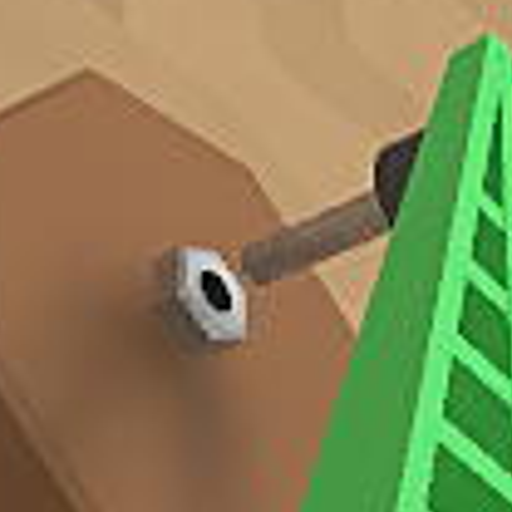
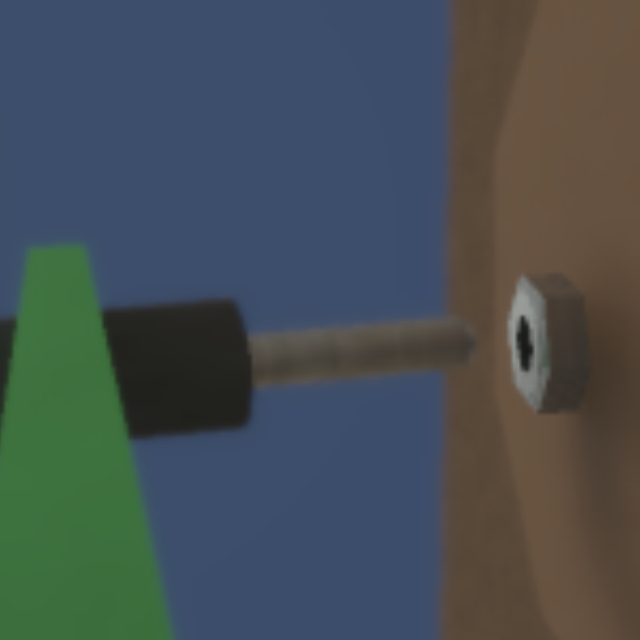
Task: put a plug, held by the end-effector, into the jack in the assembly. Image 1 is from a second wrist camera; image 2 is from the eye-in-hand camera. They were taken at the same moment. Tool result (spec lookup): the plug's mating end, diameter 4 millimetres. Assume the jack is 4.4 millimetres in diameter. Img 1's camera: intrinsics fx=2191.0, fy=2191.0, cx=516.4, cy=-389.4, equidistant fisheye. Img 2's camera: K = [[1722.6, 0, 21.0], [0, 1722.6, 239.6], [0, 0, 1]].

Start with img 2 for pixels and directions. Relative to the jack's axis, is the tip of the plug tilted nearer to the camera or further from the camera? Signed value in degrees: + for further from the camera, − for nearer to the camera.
7

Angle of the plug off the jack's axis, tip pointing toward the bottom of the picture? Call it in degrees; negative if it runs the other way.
-3

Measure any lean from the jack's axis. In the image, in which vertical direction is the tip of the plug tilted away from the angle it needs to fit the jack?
Up
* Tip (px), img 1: (251, 267)
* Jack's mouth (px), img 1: (215, 291)
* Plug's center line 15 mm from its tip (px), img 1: (382, 210)
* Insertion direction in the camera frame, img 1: [-0.80, 0.54, 0.26]
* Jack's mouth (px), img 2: (525, 343)
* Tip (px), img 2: (468, 341)
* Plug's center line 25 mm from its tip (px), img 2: (143, 371)
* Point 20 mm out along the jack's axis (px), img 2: (259, 354)
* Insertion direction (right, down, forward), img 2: [1.00, -0.04, -0.02]
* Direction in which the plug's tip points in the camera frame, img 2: [0.99, -0.08, 0.11]
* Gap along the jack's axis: 4.1 mm
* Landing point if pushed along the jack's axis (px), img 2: (522, 339)
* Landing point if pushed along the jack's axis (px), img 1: (216, 286)
